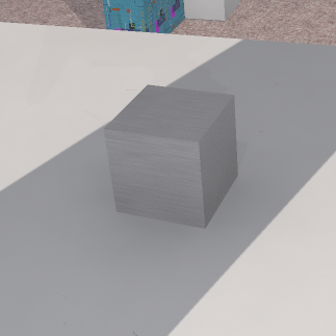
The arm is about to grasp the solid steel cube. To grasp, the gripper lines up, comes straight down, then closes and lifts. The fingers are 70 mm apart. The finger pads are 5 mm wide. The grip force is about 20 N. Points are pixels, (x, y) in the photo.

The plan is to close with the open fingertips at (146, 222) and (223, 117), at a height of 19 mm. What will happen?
It's held firmly, and lifts cleanly.
